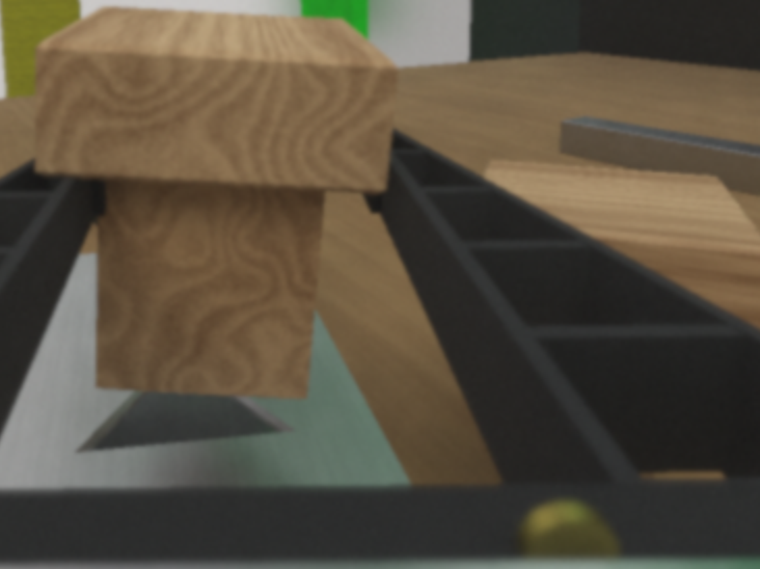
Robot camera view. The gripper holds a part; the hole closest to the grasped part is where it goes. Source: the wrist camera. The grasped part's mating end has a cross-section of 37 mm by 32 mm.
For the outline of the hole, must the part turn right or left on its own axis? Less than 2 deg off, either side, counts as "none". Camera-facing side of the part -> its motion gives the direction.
right
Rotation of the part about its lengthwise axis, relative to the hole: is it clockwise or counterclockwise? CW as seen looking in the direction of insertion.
clockwise
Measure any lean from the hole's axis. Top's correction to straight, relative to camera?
4° away from the camera.
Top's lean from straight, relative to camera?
4° toward the camera.
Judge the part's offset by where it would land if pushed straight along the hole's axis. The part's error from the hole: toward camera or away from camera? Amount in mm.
Toward camera, 7.0 mm.
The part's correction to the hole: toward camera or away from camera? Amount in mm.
Away from camera, 7.0 mm.
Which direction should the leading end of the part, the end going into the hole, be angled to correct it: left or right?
right
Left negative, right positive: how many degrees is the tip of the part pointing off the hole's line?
-4°
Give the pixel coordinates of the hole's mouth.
[183, 405]
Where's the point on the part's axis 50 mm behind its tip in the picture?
[217, 103]
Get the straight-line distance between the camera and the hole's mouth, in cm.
16.1 cm
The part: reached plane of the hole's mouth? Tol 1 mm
no
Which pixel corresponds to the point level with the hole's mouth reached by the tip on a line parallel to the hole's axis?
[205, 425]
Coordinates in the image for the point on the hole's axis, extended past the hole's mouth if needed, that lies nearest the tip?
[181, 345]
